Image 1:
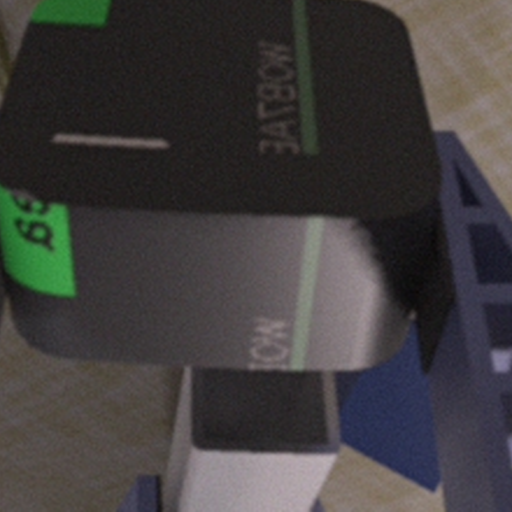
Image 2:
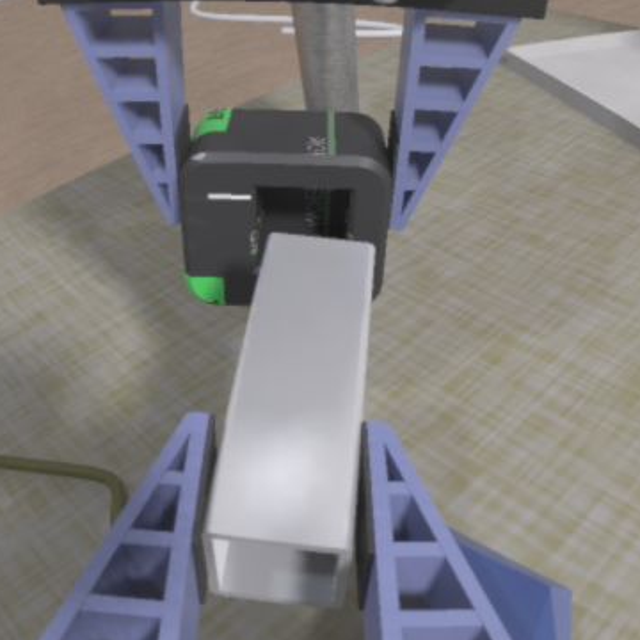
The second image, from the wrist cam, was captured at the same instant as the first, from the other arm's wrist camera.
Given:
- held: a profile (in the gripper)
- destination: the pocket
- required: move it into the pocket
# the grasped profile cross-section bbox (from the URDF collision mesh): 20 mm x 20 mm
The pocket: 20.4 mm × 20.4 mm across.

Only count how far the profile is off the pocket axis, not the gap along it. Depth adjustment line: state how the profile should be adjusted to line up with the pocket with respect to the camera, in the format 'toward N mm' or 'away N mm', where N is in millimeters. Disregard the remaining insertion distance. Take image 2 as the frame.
away 3.7 mm
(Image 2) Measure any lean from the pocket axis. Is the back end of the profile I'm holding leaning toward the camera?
No.
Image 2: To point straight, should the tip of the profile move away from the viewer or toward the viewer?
away
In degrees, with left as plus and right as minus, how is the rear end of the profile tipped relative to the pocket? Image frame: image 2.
+5°
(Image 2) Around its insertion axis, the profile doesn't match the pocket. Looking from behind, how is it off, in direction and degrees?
Clockwise by 2°
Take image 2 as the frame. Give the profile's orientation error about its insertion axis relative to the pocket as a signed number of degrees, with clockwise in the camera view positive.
2°
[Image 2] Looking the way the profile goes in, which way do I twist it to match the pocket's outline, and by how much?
Counterclockwise, 2°
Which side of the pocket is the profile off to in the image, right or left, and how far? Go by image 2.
Right, 3.7 mm
